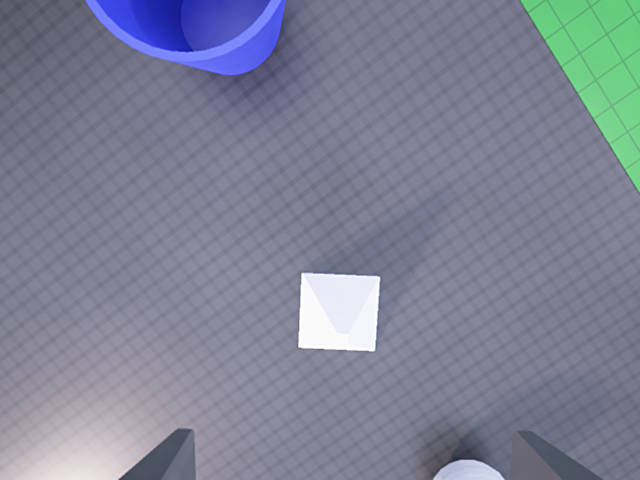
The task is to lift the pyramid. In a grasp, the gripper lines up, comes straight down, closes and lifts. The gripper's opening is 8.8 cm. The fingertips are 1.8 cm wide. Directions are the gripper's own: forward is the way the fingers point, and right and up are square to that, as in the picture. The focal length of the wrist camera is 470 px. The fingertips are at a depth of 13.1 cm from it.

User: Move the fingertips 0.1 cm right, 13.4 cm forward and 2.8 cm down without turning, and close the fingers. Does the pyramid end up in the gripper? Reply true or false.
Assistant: false

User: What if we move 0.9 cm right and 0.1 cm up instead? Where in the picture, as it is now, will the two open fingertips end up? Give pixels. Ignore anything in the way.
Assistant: (228, 452) and (543, 454)

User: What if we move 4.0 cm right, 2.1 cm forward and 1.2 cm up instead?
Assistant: (336, 381) and (612, 383)
